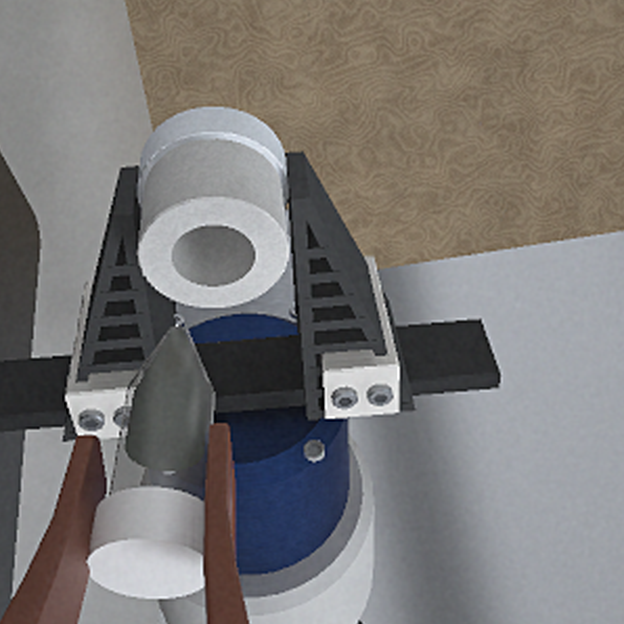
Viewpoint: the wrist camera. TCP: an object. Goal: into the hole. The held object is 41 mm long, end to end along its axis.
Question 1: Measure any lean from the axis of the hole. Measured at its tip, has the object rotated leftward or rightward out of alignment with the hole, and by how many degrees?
Rightward, 4°

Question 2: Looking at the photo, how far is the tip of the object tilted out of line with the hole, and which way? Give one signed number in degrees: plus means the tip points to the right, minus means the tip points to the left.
4°

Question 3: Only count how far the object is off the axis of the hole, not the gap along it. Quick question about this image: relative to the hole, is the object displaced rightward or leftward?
It's displaced leftward.

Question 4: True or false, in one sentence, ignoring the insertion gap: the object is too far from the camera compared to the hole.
True, it is too far from the camera.

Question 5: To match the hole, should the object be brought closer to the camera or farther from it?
Closer

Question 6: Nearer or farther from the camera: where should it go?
nearer

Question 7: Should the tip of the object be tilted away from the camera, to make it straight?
Yes
